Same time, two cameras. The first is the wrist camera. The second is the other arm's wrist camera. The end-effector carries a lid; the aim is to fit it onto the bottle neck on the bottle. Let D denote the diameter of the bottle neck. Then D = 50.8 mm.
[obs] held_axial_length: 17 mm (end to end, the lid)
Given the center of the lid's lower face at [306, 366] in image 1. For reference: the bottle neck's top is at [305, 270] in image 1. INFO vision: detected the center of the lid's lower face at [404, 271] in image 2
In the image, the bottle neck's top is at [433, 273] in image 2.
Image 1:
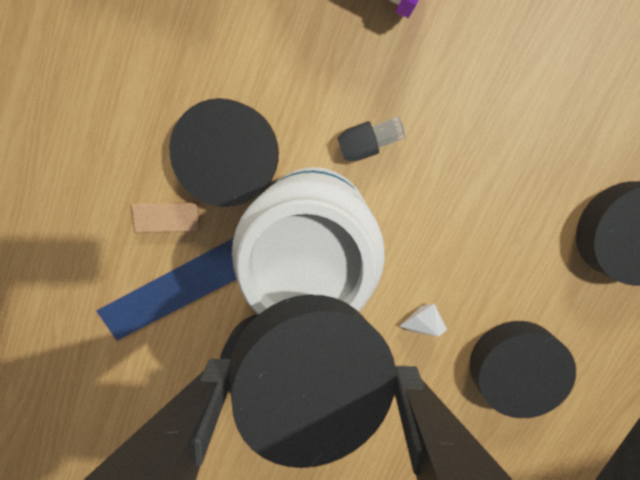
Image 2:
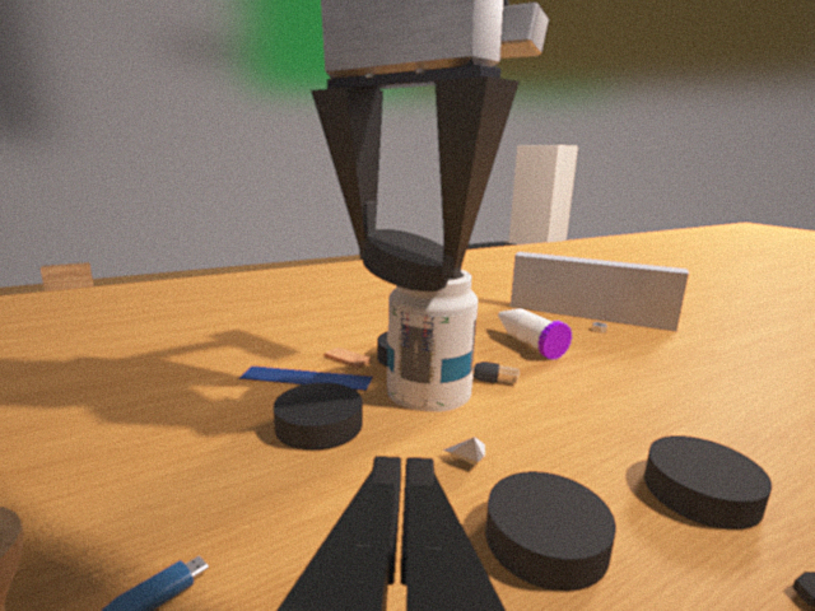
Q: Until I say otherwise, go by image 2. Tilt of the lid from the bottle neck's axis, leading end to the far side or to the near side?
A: Far side
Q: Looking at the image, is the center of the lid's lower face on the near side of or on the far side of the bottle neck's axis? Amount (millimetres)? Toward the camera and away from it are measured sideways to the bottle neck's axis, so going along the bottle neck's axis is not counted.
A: Near side, 28 mm
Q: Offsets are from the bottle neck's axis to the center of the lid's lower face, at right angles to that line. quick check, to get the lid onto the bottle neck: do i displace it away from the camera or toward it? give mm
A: away from the camera, 28 mm
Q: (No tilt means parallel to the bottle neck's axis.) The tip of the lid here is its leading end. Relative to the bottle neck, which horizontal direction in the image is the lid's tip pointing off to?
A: Left
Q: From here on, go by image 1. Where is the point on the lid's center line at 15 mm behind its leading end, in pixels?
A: [316, 389]
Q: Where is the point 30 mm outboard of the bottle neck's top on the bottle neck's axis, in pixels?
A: [300, 303]
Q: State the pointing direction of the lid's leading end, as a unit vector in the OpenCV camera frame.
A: [-0.25, -0.18, 0.95]
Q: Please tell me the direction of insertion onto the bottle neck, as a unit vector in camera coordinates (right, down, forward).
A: [0.03, -0.23, 0.97]
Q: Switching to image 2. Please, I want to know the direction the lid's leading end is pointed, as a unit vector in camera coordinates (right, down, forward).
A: [-0.27, 0.87, 0.41]
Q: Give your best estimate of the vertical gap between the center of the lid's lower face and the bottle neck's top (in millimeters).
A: 8 mm
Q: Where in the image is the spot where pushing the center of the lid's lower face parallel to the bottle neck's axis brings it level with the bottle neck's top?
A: [404, 283]
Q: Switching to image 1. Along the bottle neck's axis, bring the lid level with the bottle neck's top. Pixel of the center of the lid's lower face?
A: [307, 355]
